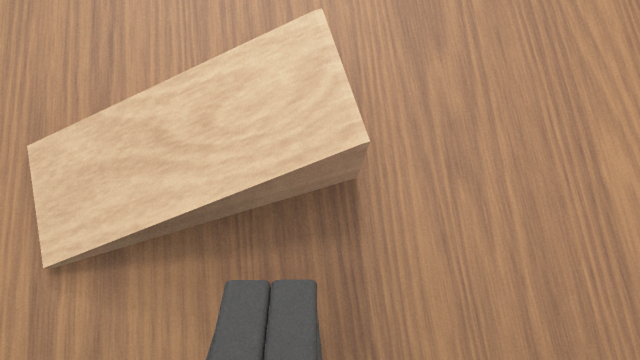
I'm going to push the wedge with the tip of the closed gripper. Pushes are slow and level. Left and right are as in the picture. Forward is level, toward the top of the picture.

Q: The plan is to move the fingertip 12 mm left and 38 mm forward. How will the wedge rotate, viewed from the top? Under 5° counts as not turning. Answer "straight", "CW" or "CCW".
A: straight

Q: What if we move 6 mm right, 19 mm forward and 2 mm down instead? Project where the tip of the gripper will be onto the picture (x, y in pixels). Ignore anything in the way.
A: (302, 226)

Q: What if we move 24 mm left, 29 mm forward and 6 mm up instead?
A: (172, 178)

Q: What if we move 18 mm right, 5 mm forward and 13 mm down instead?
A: (349, 287)

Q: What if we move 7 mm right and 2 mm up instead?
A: (304, 308)
